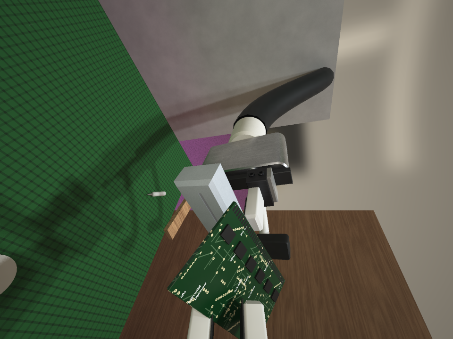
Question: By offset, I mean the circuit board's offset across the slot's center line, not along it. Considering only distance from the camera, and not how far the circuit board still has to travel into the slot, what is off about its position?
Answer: It is too close to the camera
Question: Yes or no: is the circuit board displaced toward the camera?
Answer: Yes
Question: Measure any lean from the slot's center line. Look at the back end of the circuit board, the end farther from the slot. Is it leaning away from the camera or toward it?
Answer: Away
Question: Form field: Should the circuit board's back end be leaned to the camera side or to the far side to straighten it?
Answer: The back end should be leaned 11.0° to the camera side.
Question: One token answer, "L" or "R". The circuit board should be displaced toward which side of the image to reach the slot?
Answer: L
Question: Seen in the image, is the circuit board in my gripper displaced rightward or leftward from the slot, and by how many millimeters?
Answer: Rightward, 26 mm
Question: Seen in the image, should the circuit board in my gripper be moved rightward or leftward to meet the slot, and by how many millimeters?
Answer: Leftward, 26 mm
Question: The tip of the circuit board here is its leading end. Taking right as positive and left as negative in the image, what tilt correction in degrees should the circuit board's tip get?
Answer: -17.8°
